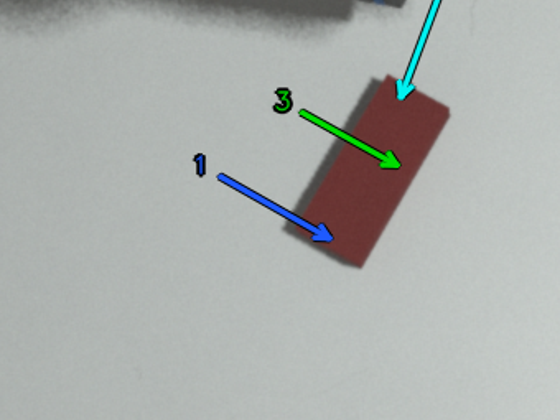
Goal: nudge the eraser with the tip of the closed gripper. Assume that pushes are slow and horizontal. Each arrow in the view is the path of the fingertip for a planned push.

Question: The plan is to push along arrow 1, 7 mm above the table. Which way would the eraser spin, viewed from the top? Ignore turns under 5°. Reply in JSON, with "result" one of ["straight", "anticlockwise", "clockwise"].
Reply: {"result": "anticlockwise"}
